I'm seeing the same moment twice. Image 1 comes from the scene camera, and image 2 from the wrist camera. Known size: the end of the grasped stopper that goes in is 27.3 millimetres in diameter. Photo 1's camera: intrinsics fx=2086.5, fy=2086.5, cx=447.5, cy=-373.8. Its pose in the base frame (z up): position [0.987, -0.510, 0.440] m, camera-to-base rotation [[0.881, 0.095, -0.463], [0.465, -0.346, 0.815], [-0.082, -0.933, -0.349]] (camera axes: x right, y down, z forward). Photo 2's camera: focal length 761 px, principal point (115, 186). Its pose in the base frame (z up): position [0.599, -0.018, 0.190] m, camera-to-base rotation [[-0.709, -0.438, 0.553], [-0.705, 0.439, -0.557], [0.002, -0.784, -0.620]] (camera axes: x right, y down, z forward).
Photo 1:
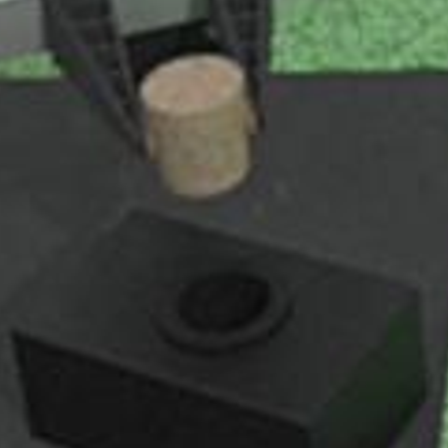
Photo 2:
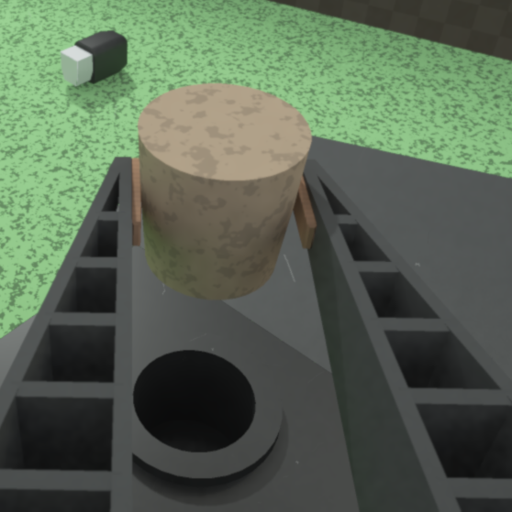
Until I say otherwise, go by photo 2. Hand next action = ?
It's lined up and straight, so slide it straight in.
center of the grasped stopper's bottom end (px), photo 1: (205, 169)
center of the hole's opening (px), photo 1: (224, 301)
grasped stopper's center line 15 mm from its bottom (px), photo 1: (198, 125)
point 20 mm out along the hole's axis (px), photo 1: (216, 245)
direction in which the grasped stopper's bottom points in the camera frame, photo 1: [0.08, 0.93, 0.35]
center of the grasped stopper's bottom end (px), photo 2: (209, 252)
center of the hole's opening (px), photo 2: (193, 398)
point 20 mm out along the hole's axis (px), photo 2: (200, 340)
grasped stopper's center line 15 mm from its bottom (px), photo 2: (216, 191)
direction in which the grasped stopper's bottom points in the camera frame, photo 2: [0.00, 0.78, 0.62]
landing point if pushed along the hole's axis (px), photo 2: (194, 398)
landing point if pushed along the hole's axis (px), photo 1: (224, 300)
